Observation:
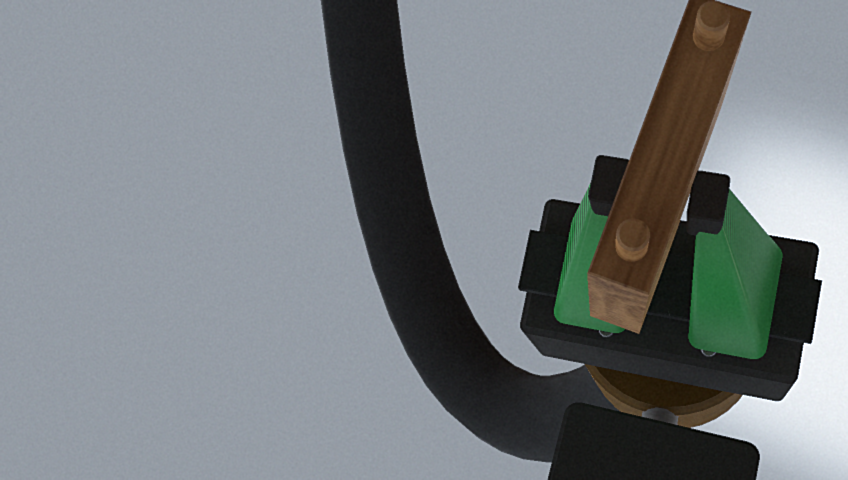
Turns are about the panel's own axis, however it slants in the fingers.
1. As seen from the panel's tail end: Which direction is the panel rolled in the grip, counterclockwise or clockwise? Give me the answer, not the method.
Counterclockwise

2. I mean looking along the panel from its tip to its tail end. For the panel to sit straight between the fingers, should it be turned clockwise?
No

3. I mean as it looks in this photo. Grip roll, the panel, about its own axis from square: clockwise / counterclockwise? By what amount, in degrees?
Clockwise, 9°

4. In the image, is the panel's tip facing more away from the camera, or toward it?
Toward

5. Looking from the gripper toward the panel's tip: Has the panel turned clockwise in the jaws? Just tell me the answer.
No
